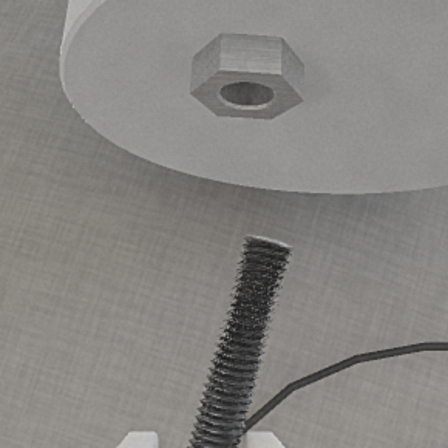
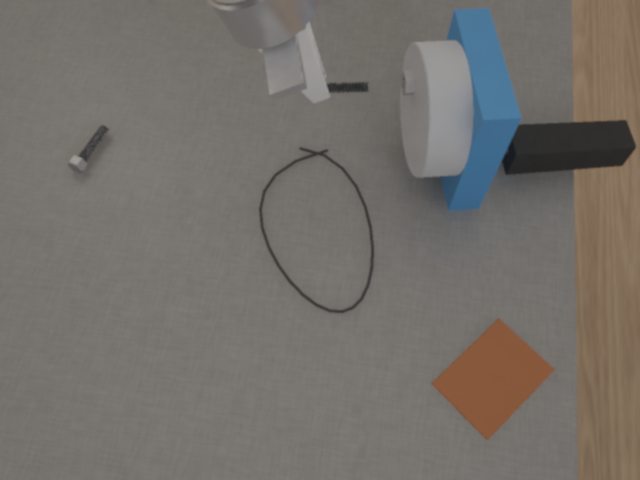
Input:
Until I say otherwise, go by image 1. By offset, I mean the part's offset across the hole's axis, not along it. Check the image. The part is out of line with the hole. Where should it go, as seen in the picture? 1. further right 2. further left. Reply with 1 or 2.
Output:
2

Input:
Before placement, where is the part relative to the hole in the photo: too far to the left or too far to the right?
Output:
It's too far to the right.

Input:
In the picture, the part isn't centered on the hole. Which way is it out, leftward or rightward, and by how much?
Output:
Rightward, 4 mm

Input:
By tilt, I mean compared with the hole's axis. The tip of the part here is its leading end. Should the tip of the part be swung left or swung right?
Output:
It should be swung left.

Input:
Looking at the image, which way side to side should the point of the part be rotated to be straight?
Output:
Left

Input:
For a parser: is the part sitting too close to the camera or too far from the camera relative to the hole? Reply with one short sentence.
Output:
It is too close to the camera.

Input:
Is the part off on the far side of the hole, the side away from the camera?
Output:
No

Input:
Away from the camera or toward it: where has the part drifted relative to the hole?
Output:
Toward it

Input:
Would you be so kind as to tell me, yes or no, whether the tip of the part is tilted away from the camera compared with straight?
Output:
No
